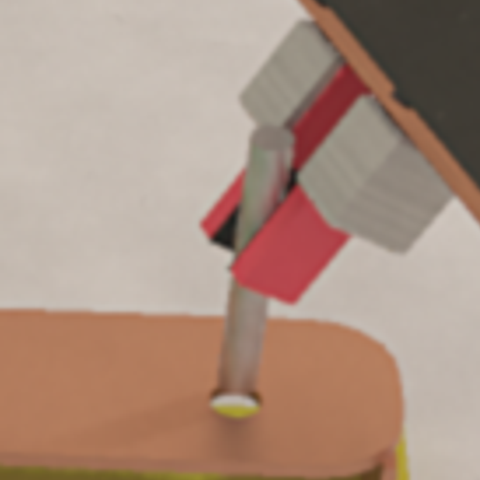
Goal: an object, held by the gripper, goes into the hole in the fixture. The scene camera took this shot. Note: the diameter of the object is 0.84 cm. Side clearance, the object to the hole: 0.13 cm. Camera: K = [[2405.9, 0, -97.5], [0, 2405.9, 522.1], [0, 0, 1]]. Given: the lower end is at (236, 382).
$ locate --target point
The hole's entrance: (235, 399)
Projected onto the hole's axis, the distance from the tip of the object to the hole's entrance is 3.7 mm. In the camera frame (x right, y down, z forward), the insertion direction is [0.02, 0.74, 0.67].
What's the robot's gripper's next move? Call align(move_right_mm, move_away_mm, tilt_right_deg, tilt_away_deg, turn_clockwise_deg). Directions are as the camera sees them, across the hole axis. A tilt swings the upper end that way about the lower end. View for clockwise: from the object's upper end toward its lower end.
align(0.2, -0.8, -2, 3, 0)
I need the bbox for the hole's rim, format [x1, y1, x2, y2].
[209, 382, 262, 416]
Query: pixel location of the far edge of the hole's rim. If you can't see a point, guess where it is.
(237, 382)
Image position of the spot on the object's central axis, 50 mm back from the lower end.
(264, 189)
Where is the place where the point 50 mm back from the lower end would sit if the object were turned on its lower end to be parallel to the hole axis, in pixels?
(256, 179)
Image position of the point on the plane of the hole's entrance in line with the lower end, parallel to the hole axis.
(235, 396)
